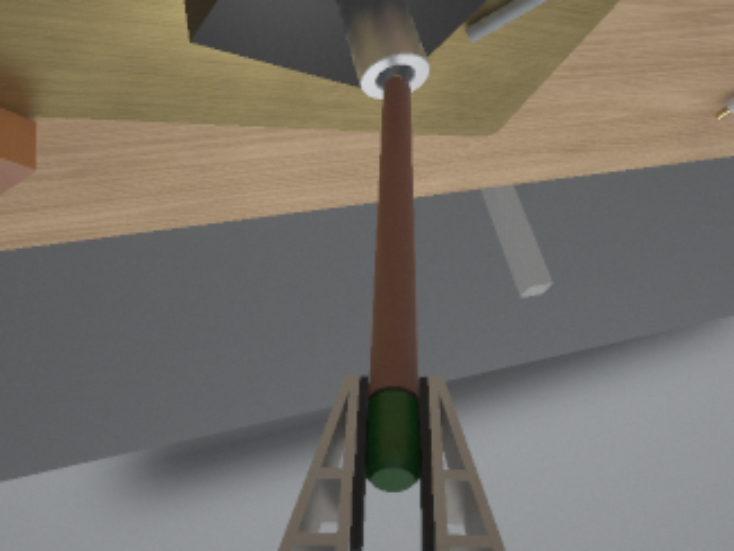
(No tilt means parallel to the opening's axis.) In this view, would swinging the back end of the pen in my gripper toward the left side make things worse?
Yes
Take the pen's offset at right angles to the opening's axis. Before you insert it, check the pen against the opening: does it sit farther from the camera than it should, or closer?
Closer
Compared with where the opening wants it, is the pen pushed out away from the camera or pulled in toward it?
Pulled in
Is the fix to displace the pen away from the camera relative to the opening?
Yes
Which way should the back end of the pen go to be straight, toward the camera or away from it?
Away from the camera, by 29°.
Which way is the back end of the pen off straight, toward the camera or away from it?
Toward the camera, by 29°.
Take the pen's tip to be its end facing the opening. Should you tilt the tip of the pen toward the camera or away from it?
toward
